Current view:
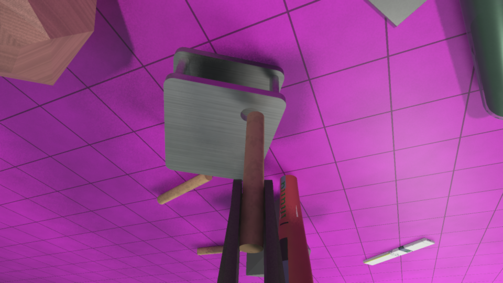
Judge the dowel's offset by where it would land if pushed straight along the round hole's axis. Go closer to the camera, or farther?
Farther.
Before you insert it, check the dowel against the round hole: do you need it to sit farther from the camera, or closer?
Farther
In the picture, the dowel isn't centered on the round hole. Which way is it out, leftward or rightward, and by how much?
Rightward, 3 mm
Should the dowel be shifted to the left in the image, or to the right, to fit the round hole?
It should be shifted to the left.
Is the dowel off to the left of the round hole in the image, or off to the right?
It's off to the right.
